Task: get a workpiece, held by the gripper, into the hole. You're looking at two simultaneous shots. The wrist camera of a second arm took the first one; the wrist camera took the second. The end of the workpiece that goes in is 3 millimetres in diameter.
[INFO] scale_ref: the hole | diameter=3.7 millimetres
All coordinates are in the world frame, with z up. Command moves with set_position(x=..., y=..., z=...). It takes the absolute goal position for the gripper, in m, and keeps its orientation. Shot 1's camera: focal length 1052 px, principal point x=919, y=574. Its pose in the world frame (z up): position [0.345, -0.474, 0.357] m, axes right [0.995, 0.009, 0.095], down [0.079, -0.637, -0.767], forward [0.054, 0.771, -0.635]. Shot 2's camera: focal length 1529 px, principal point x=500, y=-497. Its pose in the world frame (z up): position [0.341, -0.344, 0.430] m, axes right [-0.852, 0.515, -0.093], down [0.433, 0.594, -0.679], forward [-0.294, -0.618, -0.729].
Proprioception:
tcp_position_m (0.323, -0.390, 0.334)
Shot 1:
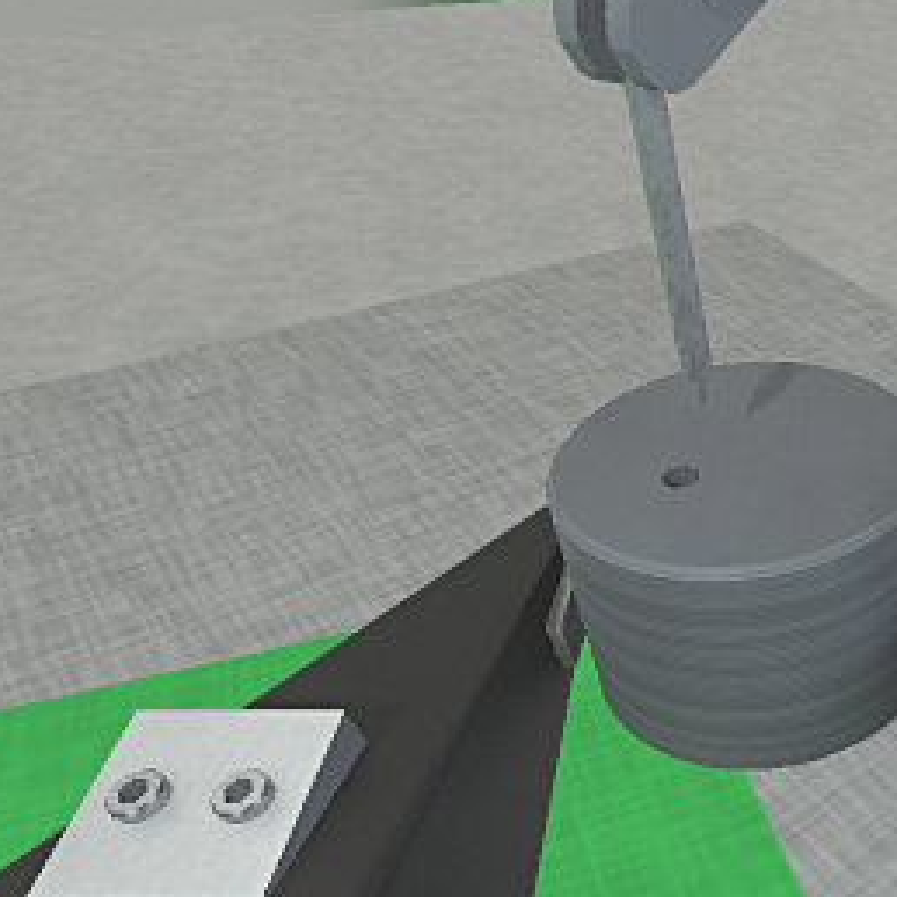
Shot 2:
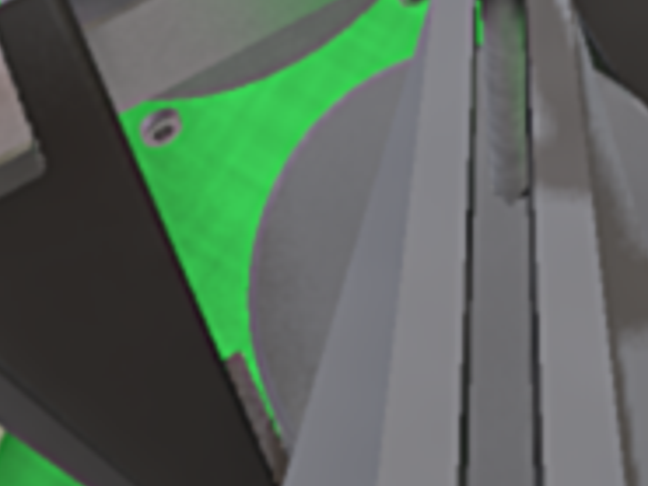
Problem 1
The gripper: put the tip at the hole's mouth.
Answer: set_position(x=0.321, y=-0.394, z=0.328)
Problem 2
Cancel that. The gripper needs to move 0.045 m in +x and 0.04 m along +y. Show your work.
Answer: Now at (0.323, -0.390, 0.334)
Move by (0.045, 0.040, 0.000)
x: 0.323 + 0.045 = 0.368
y: -0.390 + 0.040 = -0.350
z: 0.334 + 0.000 = 0.334
=> set_position(x=0.368, y=-0.350, z=0.334)
